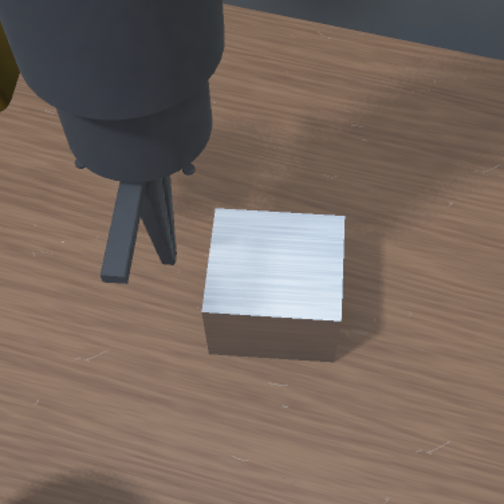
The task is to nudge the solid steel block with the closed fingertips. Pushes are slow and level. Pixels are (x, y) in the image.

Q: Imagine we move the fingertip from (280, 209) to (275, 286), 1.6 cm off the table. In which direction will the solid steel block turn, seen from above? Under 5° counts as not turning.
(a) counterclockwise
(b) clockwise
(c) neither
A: c
